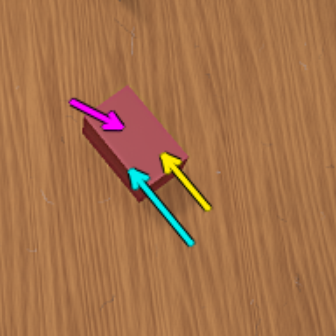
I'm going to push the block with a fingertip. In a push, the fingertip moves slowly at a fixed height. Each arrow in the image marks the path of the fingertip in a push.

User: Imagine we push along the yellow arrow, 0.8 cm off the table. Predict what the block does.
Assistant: It slides, and turns counterclockwise by about 15° (seen from above).
